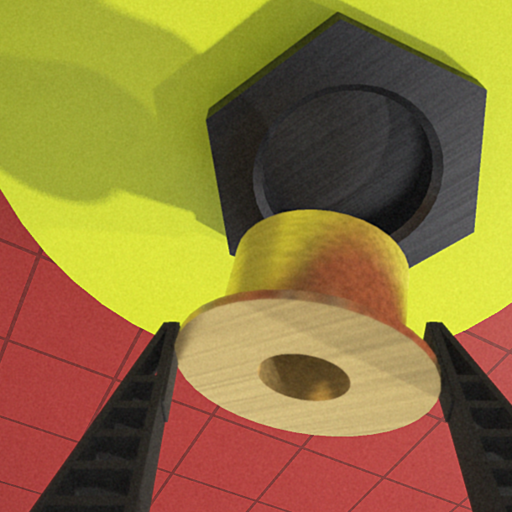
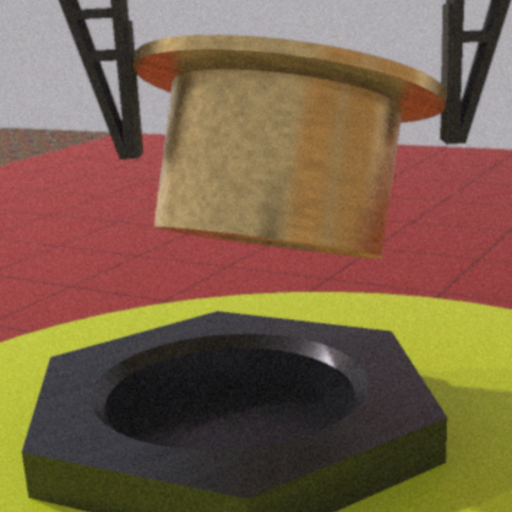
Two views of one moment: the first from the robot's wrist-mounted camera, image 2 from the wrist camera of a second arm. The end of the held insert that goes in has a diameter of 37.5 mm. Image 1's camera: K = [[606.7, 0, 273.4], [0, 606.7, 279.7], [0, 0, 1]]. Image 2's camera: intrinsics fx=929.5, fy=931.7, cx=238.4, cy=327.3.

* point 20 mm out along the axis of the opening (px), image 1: (357, 221)
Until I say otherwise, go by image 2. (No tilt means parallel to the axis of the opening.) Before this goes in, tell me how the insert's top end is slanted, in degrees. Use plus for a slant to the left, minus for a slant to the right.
-11°
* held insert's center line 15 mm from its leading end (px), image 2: (279, 151)
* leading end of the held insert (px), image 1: (320, 271)
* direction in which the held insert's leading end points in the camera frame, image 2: [-0.13, 0.99, 0.06]
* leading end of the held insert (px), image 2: (267, 242)
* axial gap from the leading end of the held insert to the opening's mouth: 19.4 mm
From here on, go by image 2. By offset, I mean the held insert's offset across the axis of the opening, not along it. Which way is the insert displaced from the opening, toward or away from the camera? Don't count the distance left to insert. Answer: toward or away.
away
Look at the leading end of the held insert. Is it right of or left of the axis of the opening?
right
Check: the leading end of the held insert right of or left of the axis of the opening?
right
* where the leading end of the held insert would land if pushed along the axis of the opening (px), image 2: (272, 352)
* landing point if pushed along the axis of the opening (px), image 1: (315, 226)
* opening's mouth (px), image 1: (347, 179)
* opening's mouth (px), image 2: (228, 384)
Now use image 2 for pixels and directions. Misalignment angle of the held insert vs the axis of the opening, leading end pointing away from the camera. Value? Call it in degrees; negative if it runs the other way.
-17
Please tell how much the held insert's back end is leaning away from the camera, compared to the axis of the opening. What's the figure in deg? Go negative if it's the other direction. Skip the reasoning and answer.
17
